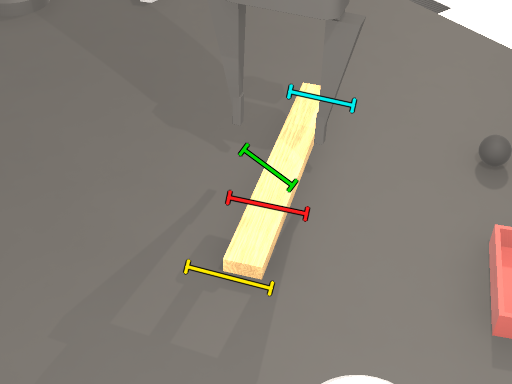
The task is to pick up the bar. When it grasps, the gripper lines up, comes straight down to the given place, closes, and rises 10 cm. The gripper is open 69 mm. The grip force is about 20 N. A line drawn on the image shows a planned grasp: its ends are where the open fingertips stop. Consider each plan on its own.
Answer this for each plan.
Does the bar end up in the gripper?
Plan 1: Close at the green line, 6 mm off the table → No.
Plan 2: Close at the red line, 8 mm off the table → Yes.
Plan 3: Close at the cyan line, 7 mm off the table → Yes.
